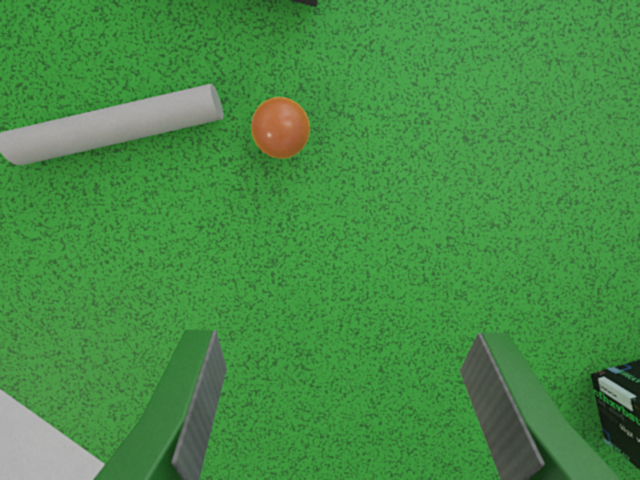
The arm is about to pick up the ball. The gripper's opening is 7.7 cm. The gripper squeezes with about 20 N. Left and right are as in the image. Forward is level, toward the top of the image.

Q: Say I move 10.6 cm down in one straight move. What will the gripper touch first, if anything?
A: The table
